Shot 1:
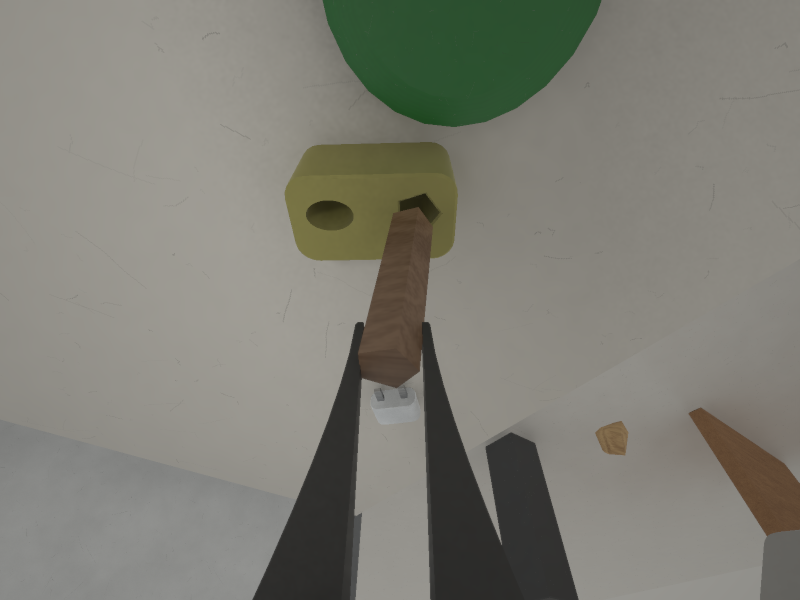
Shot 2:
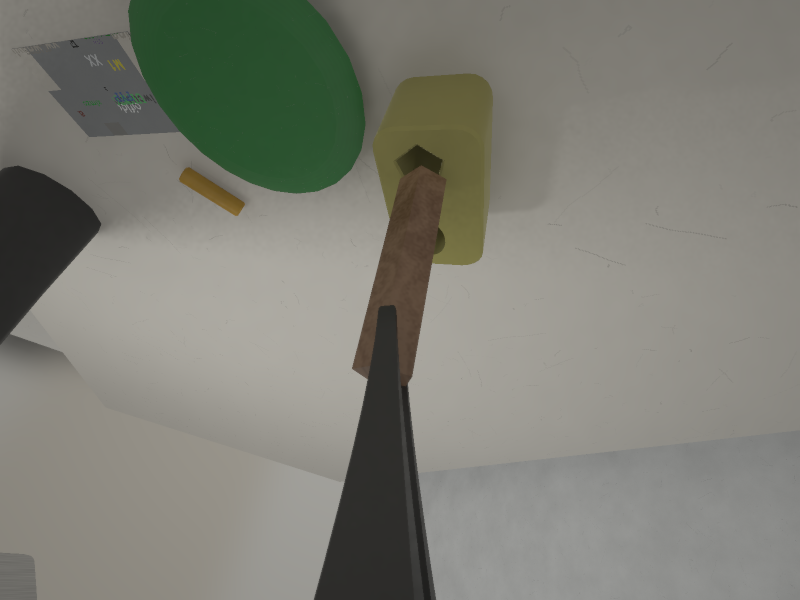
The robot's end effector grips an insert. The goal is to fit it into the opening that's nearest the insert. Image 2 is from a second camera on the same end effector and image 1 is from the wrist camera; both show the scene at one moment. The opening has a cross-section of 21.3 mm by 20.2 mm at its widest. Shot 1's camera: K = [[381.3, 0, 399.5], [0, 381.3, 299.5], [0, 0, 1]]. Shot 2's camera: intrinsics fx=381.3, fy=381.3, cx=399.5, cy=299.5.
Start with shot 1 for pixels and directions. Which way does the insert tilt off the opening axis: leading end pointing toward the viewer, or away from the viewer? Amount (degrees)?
1 degree toward

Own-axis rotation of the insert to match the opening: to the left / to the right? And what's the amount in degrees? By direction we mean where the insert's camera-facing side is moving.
2 degrees left

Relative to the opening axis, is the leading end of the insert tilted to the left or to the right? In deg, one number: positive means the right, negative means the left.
+6

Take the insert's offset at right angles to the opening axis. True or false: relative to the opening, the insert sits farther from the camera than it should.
True

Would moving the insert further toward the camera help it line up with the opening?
Yes
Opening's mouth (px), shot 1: (417, 214)
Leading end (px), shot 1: (411, 225)
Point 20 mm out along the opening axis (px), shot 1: (419, 234)
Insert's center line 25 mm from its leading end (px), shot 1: (405, 254)
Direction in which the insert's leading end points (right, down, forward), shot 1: [0.11, -0.67, 0.74]
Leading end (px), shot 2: (423, 184)
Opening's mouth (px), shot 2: (419, 168)
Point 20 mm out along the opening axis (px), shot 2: (410, 198)
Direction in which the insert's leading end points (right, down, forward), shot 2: [0.18, -0.87, 0.47]
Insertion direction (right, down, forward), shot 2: [0.22, -0.81, 0.55]
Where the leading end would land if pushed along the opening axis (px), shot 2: (426, 175)
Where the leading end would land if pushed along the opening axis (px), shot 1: (410, 219)

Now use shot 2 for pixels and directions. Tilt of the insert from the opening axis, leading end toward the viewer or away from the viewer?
Toward

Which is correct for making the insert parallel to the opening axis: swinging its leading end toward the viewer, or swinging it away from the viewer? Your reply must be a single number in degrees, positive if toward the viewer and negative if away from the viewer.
-5
